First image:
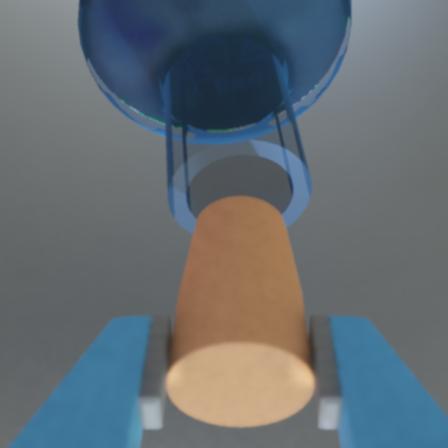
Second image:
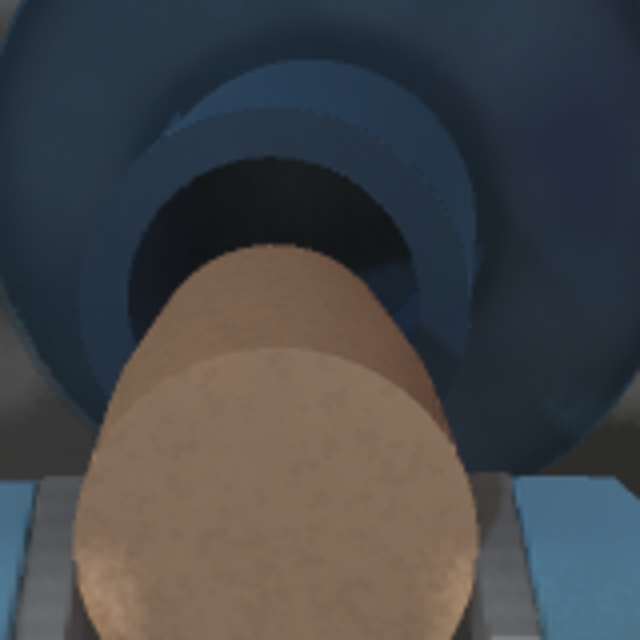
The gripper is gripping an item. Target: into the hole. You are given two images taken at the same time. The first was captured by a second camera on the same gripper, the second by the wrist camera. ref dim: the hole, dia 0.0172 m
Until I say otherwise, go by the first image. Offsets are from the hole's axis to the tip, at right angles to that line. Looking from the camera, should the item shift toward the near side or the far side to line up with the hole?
Far side
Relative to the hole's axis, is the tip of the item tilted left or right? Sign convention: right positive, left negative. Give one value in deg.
5
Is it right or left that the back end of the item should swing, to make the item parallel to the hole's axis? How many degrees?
right, 5°
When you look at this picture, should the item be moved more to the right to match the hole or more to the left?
right
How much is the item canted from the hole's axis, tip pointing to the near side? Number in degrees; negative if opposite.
-4
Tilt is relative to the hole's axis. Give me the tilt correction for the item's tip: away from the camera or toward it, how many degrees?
Toward the camera, 4°
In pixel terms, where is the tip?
(240, 230)
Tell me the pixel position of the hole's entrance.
(240, 195)
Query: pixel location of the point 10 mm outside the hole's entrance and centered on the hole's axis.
(246, 242)
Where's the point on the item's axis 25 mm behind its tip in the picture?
(240, 372)
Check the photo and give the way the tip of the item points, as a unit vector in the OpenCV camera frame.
[0.00, -0.68, 0.74]
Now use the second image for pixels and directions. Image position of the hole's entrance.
(273, 302)
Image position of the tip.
(273, 364)
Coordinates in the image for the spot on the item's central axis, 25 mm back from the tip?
(275, 525)
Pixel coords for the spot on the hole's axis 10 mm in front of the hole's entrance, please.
(255, 338)
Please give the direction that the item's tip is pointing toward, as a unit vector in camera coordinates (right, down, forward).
[-0.01, -0.15, 0.99]
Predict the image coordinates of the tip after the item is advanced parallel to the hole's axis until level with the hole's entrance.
(288, 330)
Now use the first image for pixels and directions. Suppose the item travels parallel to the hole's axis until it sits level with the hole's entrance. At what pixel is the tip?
(234, 188)
